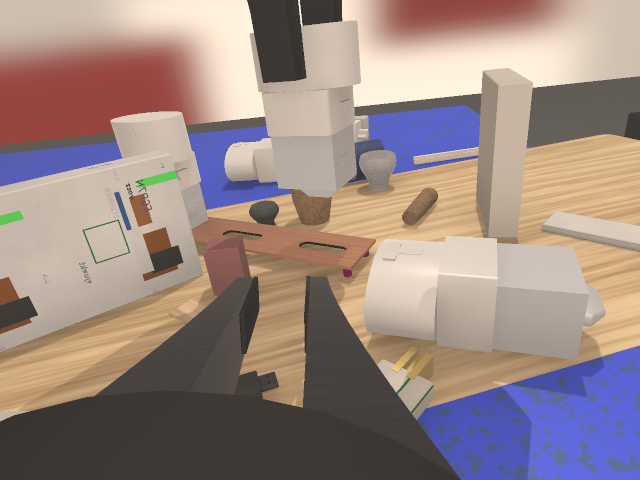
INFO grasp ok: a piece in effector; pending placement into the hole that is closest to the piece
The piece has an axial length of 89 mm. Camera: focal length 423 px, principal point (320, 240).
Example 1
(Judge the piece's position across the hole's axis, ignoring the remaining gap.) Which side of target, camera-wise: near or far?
Far.

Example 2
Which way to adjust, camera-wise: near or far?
Near.

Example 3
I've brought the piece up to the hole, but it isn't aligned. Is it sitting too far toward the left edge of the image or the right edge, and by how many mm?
The right edge, 2 mm

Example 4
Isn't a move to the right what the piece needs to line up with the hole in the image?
No

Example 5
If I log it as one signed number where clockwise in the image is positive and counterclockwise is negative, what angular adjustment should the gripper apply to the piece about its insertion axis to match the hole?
4°

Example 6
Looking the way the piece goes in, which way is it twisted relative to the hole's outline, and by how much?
Counterclockwise, 4°
